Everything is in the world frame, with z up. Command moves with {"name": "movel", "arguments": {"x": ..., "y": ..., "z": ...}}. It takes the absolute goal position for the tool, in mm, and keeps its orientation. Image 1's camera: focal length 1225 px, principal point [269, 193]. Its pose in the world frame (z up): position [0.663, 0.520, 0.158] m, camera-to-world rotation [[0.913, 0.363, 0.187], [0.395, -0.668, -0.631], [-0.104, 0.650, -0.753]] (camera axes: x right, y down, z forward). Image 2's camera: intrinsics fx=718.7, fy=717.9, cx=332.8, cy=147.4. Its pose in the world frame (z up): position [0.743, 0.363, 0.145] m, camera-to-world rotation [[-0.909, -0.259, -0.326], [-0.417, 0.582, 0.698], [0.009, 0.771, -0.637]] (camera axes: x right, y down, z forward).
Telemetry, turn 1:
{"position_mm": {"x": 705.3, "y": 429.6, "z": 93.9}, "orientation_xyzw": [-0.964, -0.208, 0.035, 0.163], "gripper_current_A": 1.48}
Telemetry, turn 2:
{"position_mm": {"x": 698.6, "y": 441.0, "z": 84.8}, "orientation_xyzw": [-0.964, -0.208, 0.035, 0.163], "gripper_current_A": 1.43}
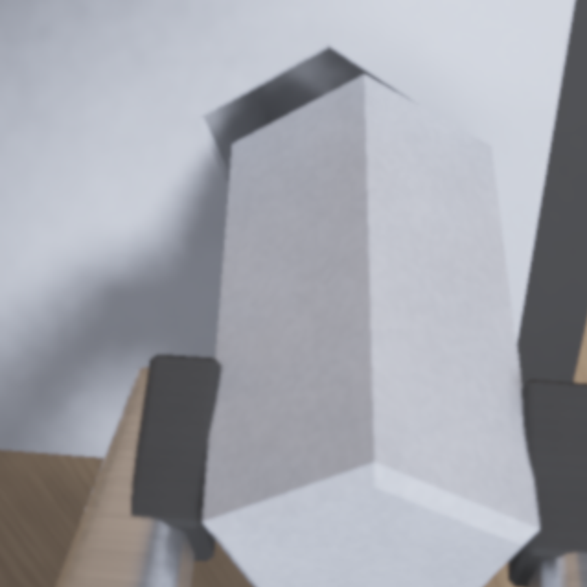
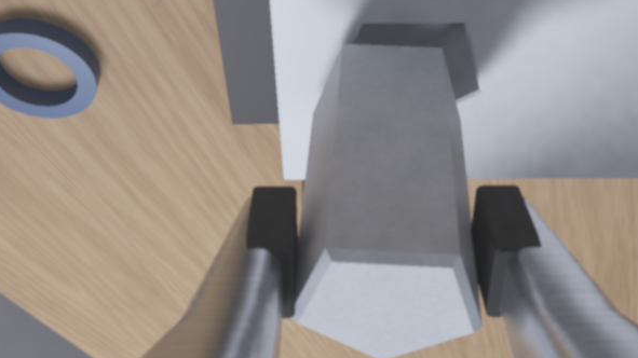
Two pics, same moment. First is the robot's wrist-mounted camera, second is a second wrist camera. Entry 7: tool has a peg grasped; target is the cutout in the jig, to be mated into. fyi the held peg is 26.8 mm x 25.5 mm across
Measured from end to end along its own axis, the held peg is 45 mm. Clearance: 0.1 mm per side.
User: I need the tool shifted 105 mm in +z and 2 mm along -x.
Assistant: {"name": "movel", "arguments": {"x": 696.6, "y": 441.0, "z": 189.8}}

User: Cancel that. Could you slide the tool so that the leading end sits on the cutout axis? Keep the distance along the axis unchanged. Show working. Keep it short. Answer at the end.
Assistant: Now at {"x": 698.6, "y": 441.0, "z": 84.8}
Move by {"x": -2.7, "y": -3.2, "z": 0.0}
x: 698.6 - 2.7 = 695.9
y: 441.0 - 3.2 = 437.8
z: 84.8 + 0.0 = 84.8
Answer: {"name": "movel", "arguments": {"x": 695.9, "y": 437.8, "z": 84.8}}

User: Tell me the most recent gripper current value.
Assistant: 1.43 A
